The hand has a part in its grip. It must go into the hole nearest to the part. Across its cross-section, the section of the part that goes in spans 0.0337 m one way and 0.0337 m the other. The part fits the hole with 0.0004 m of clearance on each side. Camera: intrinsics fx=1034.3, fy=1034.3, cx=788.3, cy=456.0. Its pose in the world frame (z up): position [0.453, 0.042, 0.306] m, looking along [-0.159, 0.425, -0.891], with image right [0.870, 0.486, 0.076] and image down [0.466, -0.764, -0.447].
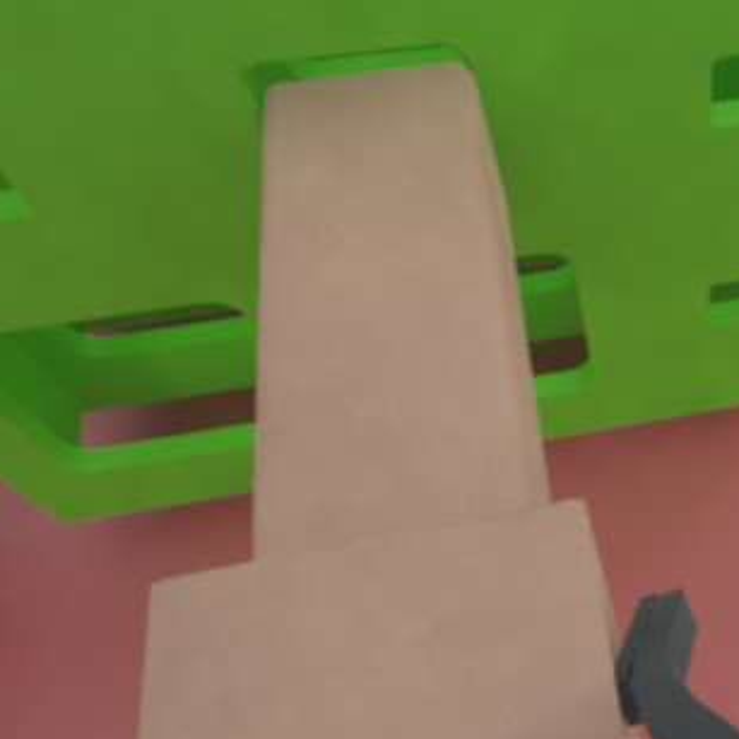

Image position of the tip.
(394, 153)
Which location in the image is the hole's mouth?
(379, 135)
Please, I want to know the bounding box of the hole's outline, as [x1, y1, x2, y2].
[236, 46, 496, 213]
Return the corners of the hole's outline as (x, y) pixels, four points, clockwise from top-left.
(236, 70), (459, 46), (496, 188), (310, 213)
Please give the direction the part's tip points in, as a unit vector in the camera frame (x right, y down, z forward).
[-0.25, -0.82, 0.52]
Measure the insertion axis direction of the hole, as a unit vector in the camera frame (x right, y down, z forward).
[-0.24, -0.88, 0.42]
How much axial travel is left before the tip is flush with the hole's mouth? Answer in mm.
2.1 mm
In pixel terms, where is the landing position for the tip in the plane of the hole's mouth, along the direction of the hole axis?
(393, 144)
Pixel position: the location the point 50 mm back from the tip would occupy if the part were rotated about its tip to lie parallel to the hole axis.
(419, 391)
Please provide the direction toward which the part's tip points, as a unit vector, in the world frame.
[-0.68, 0.73, -0.11]
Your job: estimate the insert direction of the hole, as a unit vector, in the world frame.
[-0.68, 0.73, 0.00]
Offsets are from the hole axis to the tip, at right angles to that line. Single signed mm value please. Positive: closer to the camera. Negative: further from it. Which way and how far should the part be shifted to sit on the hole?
2.3
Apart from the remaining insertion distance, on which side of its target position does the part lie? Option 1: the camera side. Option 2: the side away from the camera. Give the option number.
2
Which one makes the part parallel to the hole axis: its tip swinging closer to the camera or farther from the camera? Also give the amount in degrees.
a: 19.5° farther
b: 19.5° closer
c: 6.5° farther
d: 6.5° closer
d
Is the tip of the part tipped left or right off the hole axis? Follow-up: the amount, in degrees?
right, 1.2°
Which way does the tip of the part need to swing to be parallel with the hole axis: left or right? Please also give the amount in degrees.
left, 1.2°
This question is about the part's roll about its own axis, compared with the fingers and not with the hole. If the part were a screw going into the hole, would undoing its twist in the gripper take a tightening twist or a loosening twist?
It would take a loosening twist of 15.9 degrees.
